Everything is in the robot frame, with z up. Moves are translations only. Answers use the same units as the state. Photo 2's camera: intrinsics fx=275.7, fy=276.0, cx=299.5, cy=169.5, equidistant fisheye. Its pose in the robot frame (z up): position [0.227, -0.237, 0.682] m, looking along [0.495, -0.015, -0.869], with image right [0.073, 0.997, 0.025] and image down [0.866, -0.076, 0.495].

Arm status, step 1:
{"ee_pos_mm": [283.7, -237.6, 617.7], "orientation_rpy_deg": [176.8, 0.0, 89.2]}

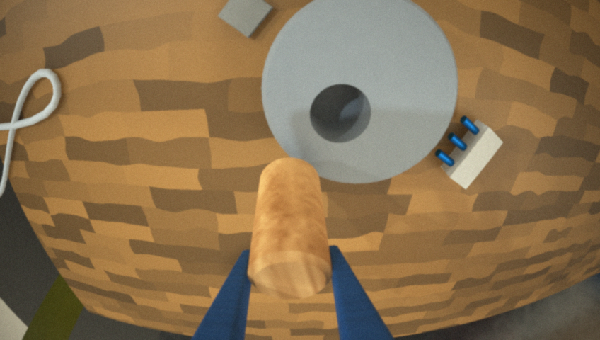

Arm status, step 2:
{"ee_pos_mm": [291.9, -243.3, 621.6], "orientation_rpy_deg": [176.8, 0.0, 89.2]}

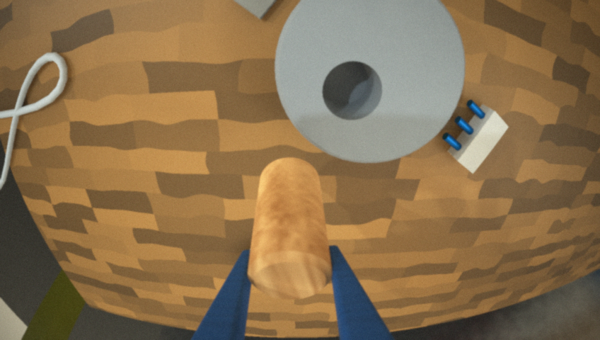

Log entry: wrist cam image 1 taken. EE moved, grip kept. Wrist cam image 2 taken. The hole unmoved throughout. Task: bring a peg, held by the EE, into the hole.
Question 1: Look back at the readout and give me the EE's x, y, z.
[291.9, -243.3, 621.6]

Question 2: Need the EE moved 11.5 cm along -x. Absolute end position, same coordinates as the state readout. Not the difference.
[176.9, -243.3, 621.6]

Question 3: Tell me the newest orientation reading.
[176.8, 0.0, 89.2]

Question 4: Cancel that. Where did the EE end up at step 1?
[283.7, -237.6, 617.7]
